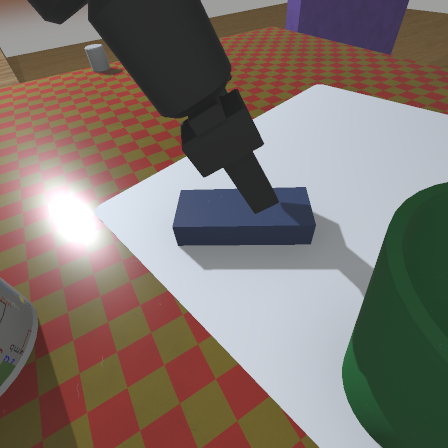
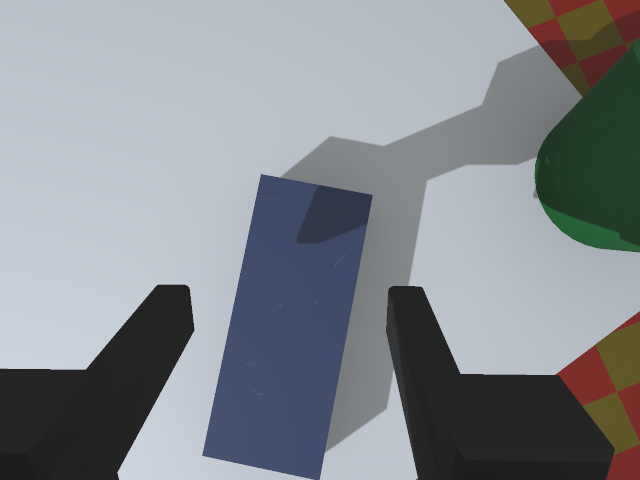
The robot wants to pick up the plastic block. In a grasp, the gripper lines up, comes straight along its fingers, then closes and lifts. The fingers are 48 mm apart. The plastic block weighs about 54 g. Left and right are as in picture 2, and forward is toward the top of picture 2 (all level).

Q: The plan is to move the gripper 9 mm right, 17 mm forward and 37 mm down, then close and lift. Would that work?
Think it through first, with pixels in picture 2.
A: Open fingertips: [254, 249] and [399, 250]
Their height above the table: 11 mm
Way in: a finger hits the plastic block at [238, 281].
Answer: No.

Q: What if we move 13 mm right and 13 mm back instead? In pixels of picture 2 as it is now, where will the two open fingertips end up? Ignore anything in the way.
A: [245, 362] and [443, 365]

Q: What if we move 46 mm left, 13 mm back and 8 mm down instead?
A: [27, 356] and [207, 358]
